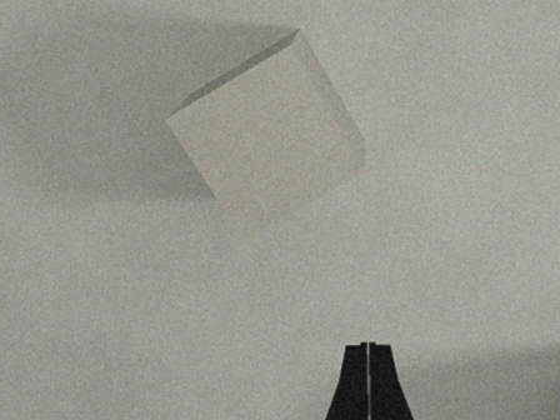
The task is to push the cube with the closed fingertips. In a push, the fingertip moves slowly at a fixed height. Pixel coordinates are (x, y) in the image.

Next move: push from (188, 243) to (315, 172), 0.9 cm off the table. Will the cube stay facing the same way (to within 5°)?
No.
